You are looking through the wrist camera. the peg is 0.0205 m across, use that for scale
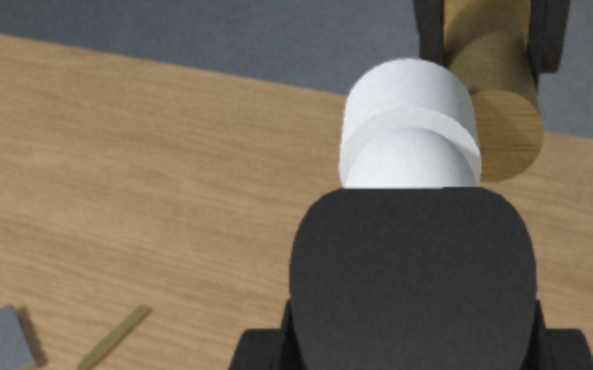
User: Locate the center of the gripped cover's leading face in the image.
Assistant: [409, 119]
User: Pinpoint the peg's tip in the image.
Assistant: [492, 138]
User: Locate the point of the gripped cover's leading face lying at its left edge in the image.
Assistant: [345, 123]
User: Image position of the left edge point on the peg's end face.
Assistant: [442, 140]
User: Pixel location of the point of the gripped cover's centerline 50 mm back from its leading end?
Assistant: [412, 299]
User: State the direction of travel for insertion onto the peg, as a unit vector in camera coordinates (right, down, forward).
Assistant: [0.01, -0.67, 0.75]
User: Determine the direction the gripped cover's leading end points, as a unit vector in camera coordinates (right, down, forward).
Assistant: [-0.03, -0.71, 0.71]
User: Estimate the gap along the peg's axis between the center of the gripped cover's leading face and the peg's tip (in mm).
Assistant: 2.3 mm
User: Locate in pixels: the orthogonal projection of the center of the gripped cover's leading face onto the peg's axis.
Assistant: [493, 143]
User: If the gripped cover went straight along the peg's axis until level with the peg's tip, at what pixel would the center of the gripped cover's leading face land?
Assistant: [410, 114]
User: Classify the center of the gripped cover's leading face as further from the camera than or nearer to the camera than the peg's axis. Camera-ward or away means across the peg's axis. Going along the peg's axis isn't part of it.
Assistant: Nearer
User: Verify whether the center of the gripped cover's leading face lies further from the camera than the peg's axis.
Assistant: No
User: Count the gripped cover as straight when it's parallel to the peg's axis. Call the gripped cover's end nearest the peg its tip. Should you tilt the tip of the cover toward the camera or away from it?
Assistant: away
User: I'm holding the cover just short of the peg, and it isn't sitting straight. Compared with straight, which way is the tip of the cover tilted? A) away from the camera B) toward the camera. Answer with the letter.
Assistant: B
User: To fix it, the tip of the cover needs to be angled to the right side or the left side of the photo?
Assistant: It needs to be angled to the right side.
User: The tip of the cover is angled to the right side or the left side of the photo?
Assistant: It is angled to the left side.
